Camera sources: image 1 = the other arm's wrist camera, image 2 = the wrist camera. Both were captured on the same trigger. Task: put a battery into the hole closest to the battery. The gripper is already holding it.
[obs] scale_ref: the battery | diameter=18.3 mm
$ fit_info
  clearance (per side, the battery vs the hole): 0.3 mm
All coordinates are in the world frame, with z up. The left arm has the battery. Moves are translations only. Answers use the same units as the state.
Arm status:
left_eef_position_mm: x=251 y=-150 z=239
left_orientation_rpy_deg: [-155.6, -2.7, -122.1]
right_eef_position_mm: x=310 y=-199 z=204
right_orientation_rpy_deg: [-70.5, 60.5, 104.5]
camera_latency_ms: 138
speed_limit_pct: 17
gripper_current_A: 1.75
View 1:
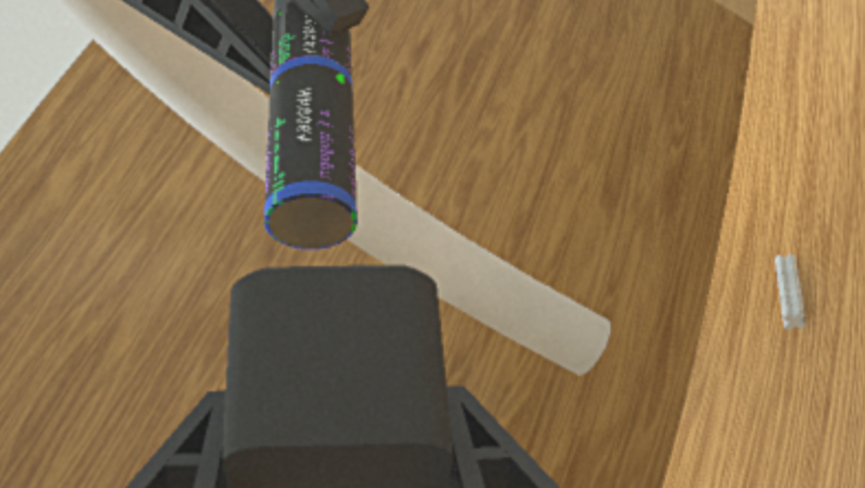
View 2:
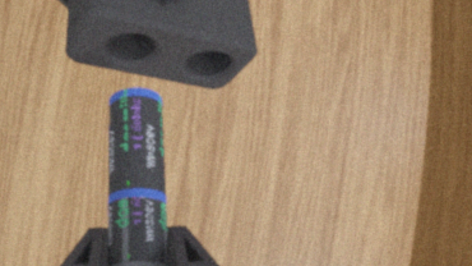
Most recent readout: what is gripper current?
1.75 A

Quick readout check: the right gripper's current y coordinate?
-199
